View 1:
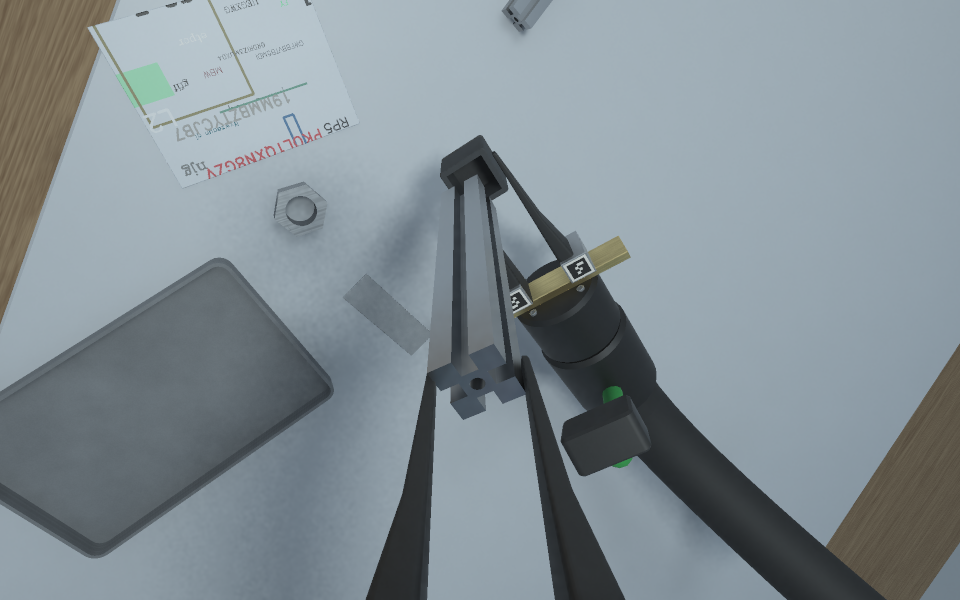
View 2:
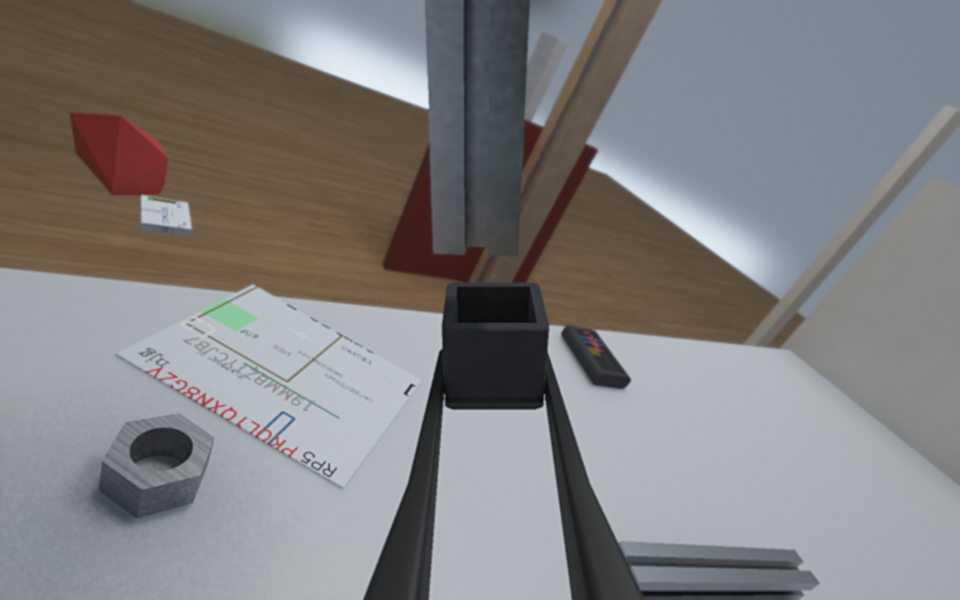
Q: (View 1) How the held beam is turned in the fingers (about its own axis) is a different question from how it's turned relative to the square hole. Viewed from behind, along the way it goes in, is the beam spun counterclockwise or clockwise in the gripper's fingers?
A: counterclockwise
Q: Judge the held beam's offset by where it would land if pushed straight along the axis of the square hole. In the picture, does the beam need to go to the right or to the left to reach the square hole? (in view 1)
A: It needs to go to the right.
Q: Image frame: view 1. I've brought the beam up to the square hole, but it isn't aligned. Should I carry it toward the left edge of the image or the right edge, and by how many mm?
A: The right edge, 3.3 mm
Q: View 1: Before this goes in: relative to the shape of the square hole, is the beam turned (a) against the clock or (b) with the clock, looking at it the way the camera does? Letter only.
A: b
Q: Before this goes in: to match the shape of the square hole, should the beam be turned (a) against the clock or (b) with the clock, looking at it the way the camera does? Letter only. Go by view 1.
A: a
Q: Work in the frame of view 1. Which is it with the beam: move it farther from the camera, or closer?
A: Move it closer to the camera, 2.6 mm.
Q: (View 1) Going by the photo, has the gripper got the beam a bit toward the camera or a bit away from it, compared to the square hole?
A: A bit away from the camera, 2.6 mm.
